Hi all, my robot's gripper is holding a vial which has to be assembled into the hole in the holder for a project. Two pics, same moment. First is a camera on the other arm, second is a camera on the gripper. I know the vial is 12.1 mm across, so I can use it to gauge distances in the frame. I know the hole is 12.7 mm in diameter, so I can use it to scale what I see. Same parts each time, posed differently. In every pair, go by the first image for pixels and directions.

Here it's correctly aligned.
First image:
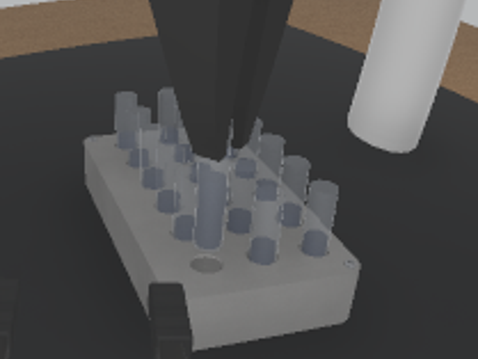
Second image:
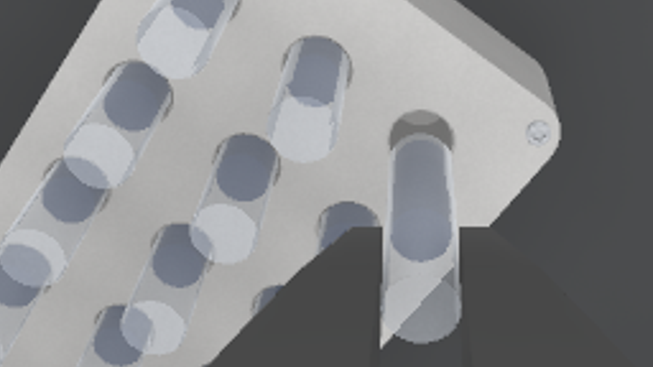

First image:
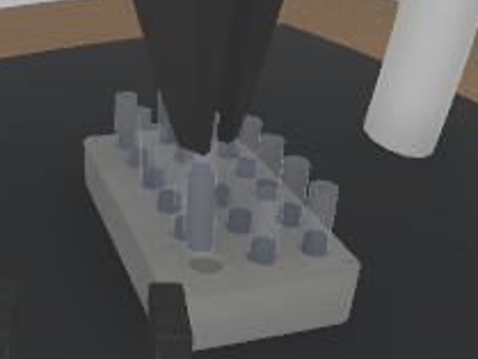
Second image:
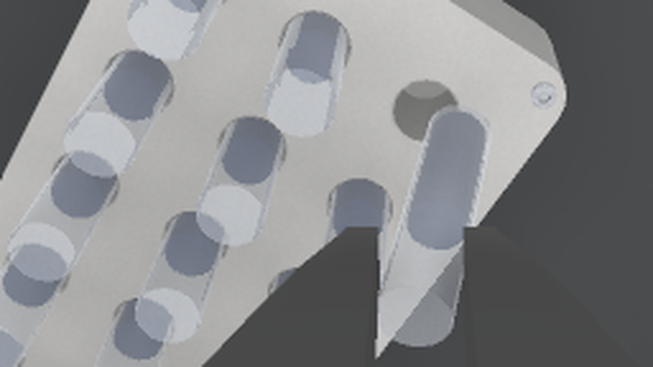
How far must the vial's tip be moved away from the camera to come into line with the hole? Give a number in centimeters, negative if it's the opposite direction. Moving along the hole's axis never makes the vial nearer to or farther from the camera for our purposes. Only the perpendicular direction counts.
0.57
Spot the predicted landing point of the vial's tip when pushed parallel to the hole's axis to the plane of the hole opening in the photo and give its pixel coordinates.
x=197, y=270
